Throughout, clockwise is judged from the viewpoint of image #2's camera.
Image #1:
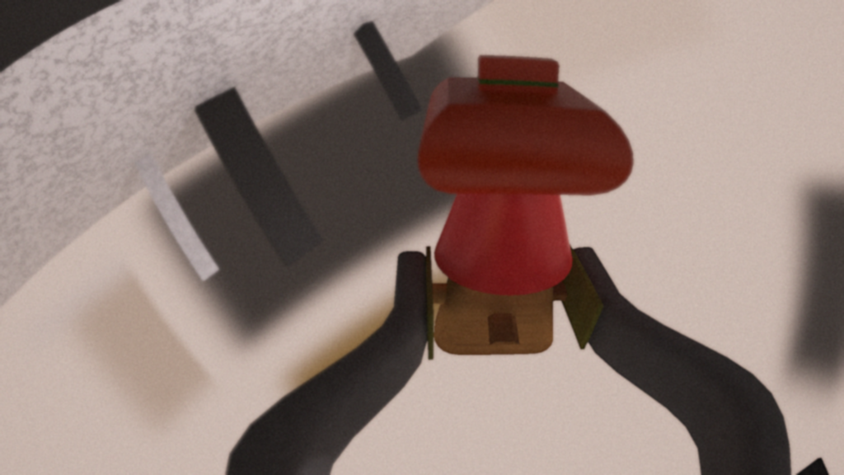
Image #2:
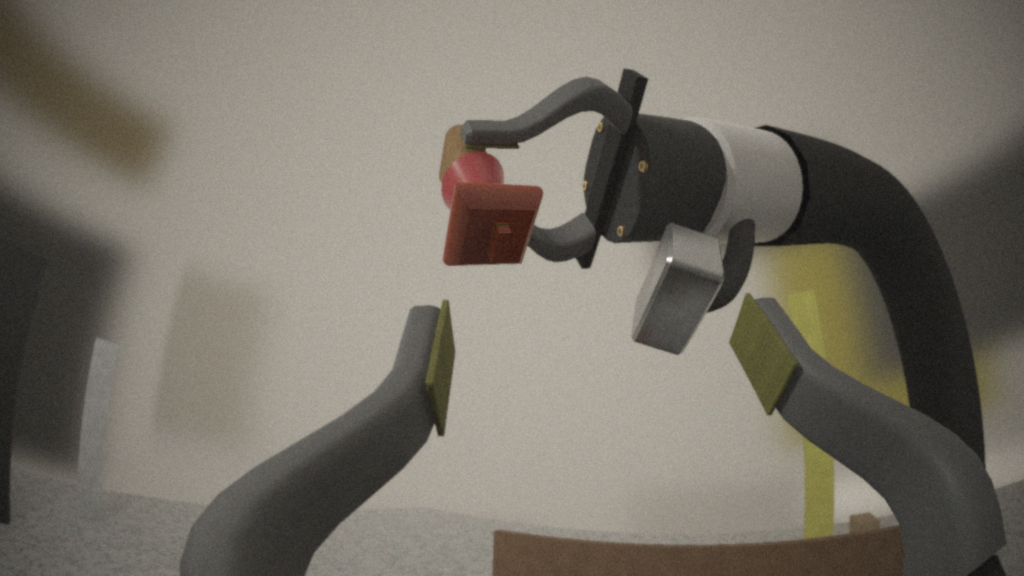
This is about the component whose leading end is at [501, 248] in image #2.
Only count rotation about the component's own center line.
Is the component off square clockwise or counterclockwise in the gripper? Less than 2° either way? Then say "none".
Clockwise
